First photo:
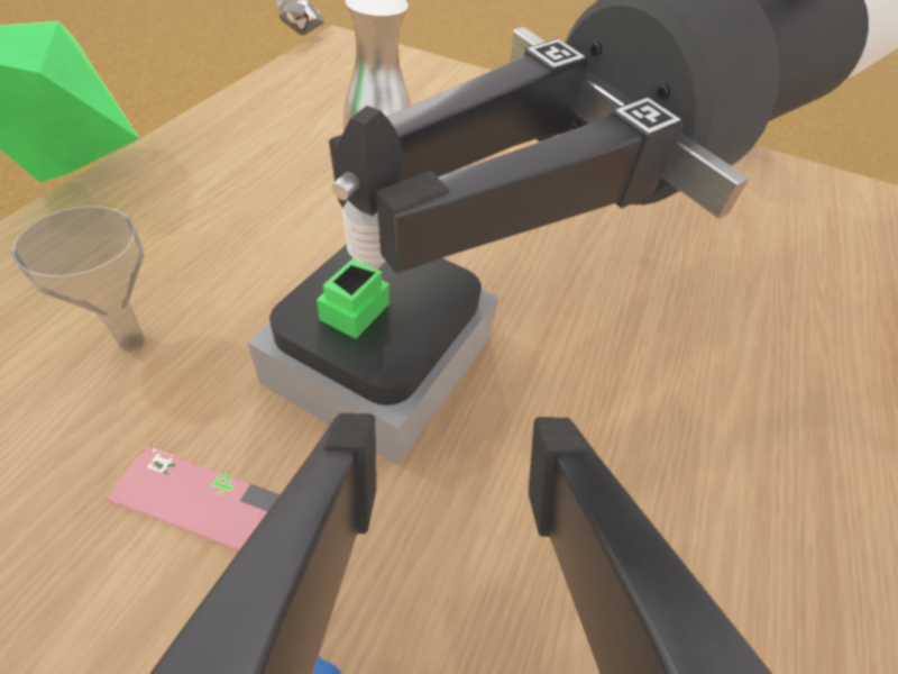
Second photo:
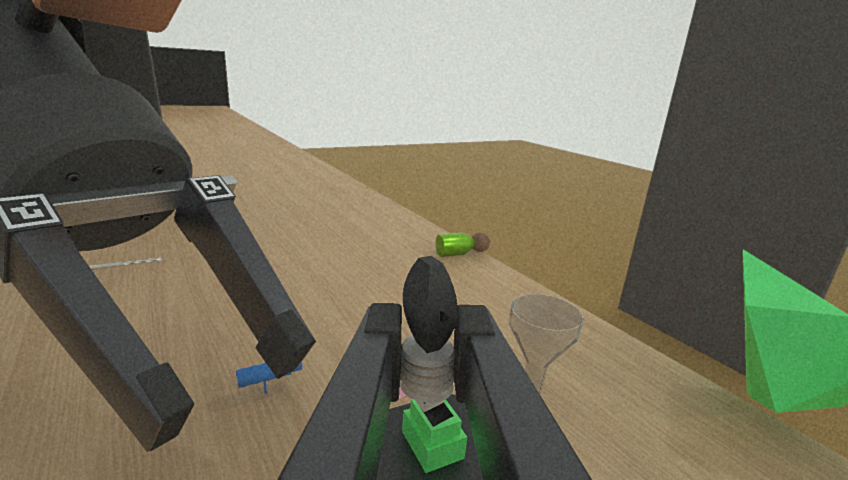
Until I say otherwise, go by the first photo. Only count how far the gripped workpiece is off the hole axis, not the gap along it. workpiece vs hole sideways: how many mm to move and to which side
8.7 mm, left

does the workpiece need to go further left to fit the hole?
yes

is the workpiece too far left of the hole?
no

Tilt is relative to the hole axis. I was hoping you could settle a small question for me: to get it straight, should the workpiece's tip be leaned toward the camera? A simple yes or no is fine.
Yes

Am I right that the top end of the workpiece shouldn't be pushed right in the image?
No

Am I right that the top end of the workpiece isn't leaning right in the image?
Yes

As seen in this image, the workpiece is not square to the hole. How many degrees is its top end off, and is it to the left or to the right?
2.7 degrees, to the left
